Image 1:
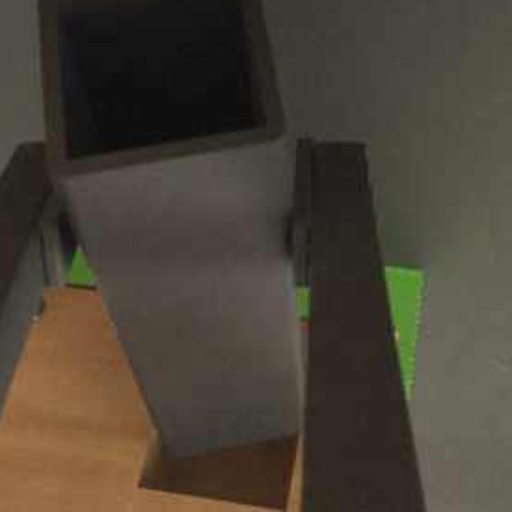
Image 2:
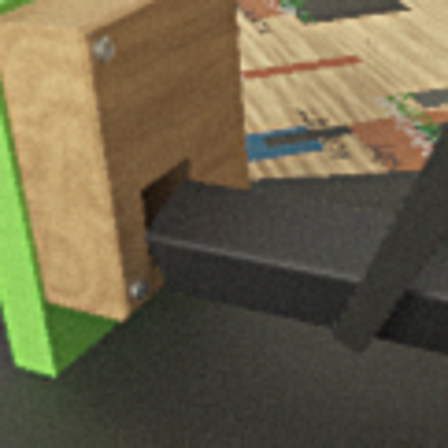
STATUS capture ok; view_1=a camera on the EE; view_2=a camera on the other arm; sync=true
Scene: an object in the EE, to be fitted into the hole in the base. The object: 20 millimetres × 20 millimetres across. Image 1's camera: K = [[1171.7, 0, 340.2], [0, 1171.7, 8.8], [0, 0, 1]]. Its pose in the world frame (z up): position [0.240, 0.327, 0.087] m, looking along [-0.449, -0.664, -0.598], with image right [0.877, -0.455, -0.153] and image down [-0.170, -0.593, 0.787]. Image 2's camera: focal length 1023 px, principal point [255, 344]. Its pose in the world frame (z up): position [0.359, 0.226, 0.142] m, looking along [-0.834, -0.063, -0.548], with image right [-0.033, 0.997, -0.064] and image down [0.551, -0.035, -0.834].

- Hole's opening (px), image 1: [227, 423]
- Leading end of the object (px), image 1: [227, 375]
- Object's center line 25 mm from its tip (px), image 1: [212, 306]
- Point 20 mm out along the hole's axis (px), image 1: [214, 371]
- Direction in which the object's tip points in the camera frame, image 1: [0.00, 0.60, 0.80]
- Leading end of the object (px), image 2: [177, 235]
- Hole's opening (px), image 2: [170, 213]
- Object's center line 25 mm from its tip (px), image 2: [269, 254]
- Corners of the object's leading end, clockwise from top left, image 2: [185, 176], [208, 235], [170, 294], [143, 236]
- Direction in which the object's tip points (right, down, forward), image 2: [-0.87, -0.21, 0.45]
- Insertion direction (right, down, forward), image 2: [-0.87, -0.22, 0.44]
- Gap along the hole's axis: 0.3 mm
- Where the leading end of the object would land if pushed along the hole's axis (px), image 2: [176, 235]
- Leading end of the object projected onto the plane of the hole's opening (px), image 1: [227, 375]
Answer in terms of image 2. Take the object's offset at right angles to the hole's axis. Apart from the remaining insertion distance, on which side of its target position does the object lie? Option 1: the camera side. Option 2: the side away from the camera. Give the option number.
2
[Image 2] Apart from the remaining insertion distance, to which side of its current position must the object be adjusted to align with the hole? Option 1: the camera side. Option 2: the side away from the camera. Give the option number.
1
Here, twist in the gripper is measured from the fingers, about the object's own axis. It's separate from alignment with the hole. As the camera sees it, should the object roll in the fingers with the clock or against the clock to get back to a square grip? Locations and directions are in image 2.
with the clock
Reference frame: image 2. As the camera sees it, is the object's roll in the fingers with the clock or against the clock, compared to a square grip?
against the clock
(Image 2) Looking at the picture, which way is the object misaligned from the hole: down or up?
Down
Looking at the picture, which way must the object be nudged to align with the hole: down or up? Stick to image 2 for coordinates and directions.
Up
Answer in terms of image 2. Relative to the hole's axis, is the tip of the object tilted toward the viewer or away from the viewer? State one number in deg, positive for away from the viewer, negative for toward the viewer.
1
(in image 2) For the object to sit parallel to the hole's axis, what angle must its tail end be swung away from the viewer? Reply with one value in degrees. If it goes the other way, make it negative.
1
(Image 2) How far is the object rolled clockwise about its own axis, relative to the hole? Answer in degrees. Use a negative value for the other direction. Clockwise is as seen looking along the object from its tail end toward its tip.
-20
